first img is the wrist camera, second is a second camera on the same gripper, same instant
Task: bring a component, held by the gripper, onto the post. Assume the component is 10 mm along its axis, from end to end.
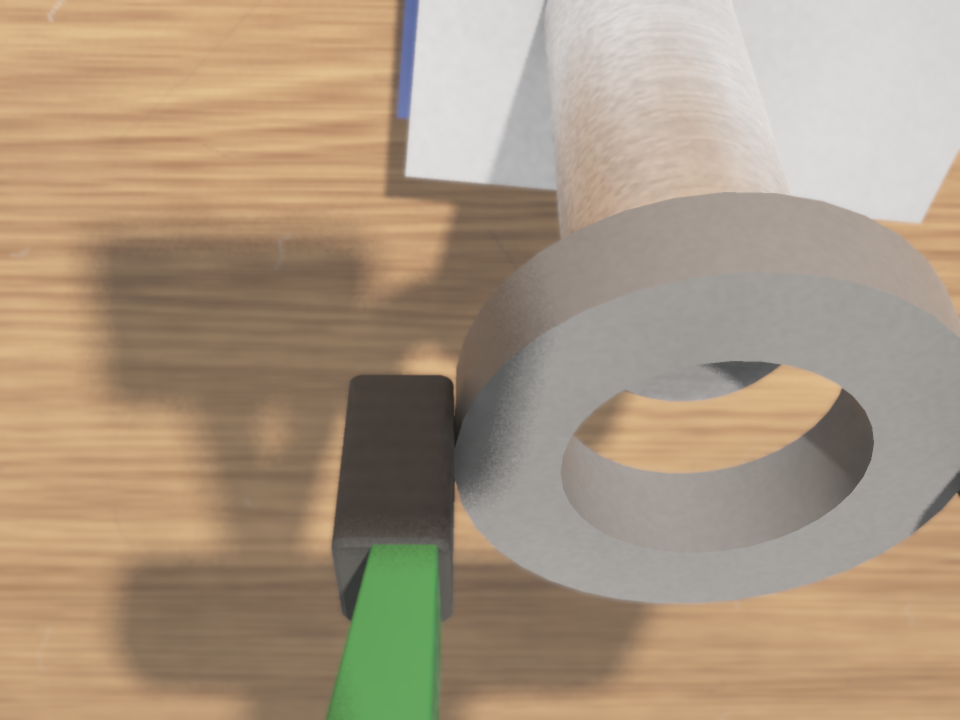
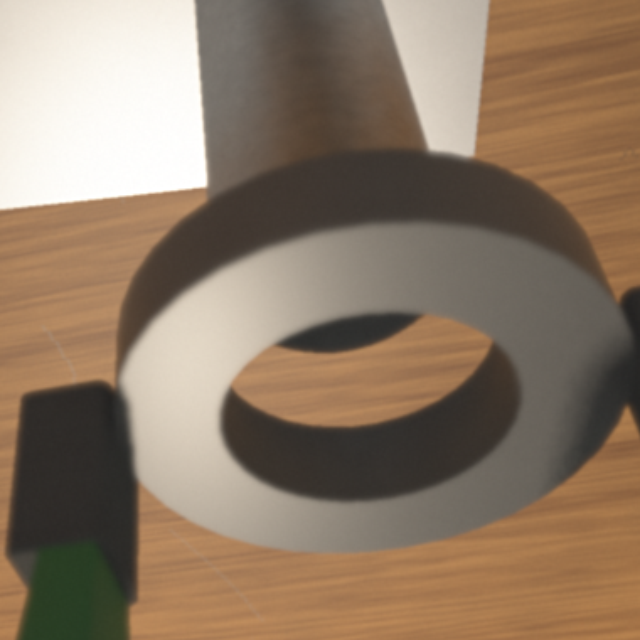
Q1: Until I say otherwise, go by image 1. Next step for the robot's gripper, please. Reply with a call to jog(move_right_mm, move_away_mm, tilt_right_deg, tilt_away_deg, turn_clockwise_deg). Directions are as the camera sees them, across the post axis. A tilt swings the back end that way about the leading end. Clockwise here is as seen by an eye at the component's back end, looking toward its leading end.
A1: jog(0.6, 0.6, 0, 0, 0)
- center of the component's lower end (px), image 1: (699, 384)
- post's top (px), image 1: (695, 331)
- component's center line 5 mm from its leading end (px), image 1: (707, 425)
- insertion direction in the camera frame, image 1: [0.00, -0.73, 0.69]
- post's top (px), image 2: (336, 283)
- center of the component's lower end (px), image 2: (353, 339)
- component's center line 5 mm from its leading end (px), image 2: (360, 377)
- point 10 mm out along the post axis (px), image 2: (349, 355)
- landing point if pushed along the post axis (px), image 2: (343, 285)
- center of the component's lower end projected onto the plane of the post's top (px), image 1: (688, 328)
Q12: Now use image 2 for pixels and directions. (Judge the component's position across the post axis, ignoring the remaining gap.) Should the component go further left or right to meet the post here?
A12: left
